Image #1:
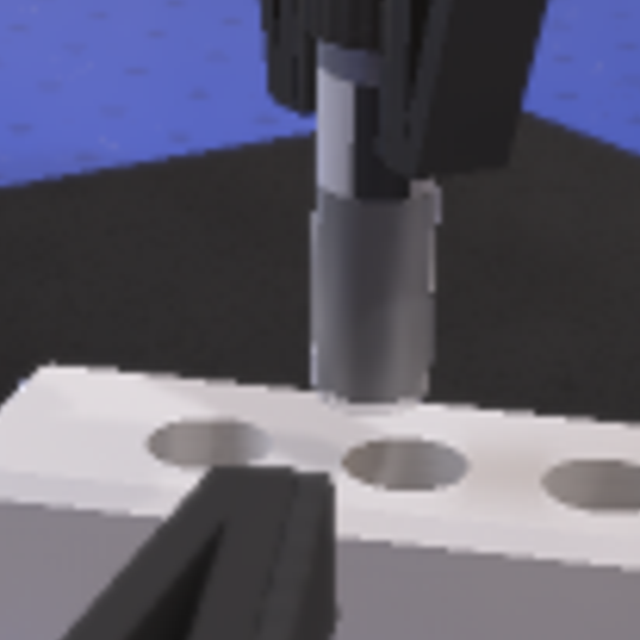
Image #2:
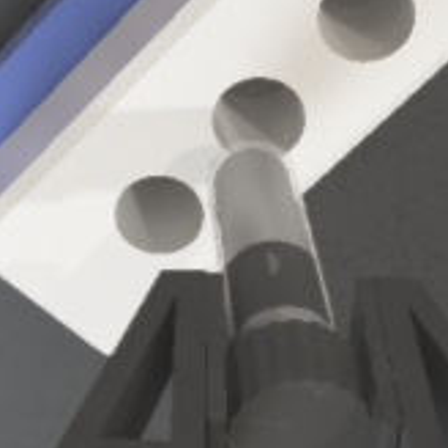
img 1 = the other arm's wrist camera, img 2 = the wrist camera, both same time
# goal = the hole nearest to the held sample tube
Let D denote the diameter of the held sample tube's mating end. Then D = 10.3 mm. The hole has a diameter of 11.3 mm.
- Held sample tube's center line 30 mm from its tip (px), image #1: [380, 72]
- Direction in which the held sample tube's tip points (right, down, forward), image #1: [-0.07, 0.93, 0.37]
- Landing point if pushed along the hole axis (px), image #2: [248, 145]
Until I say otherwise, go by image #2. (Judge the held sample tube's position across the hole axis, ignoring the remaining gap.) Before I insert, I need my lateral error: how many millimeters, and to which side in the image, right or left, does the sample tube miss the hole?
1.4 mm, left
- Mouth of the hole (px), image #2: [258, 120]
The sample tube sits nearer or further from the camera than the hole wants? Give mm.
Further, 3.3 mm.
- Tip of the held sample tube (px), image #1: [370, 391]
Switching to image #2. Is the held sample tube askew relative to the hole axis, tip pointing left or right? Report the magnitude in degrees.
Left, 3.9°
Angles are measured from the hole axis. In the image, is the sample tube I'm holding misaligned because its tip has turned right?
No
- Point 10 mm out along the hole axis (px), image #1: [411, 359]
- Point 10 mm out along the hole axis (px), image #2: [261, 159]
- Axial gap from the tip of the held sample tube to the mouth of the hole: 7.2 mm
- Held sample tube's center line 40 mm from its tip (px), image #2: [296, 421]
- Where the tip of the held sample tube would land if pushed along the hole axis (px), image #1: [366, 467]
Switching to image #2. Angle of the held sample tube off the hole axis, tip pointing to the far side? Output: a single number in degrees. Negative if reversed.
-3.8
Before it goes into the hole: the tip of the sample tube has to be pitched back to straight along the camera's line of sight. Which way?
Away from the lens
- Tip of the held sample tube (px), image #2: [250, 174]
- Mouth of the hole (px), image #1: [406, 464]
